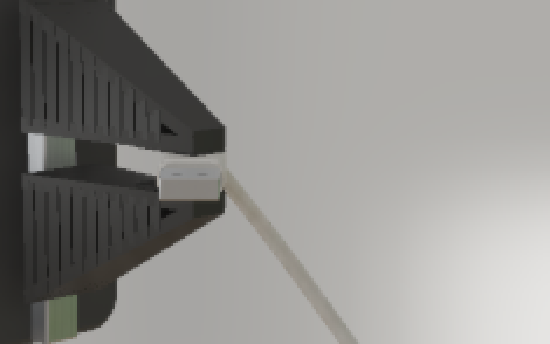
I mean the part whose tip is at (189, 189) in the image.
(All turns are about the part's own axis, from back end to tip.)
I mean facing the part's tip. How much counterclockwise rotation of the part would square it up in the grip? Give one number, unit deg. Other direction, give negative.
-0.9
